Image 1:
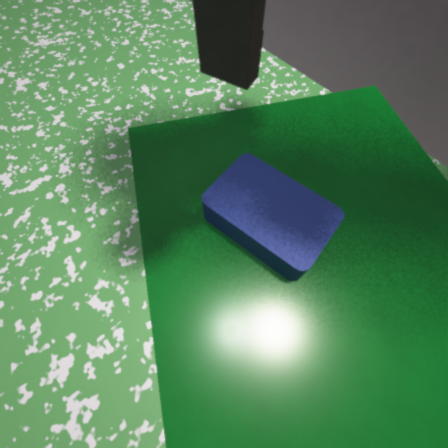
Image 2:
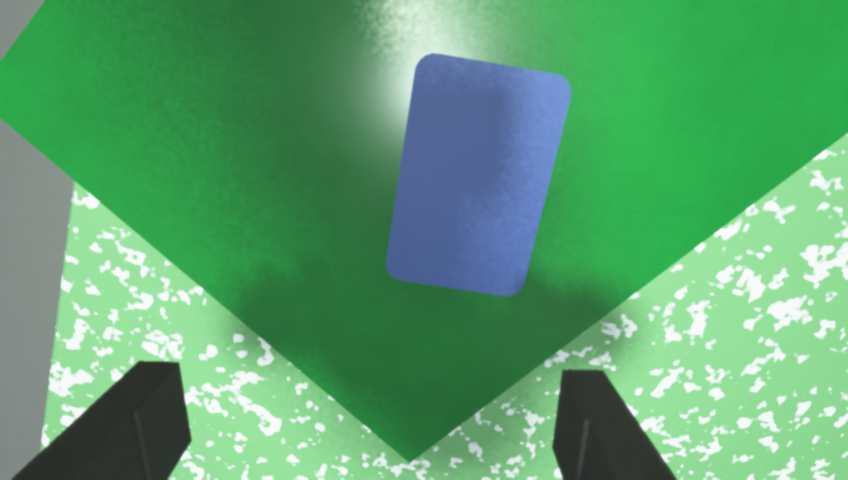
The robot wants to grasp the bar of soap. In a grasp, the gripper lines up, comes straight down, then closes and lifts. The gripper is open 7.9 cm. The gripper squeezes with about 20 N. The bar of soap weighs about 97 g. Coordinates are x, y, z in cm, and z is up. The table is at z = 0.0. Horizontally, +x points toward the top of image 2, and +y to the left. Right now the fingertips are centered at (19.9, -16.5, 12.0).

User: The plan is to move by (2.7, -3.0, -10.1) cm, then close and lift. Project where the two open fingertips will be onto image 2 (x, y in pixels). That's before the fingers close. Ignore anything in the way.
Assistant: (370, 178) and (573, 182)

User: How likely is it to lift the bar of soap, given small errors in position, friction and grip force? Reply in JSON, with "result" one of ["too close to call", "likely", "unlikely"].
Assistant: {"result": "likely"}

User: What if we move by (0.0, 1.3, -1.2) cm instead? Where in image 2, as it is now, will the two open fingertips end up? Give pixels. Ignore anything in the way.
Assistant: (156, 368) and (490, 375)
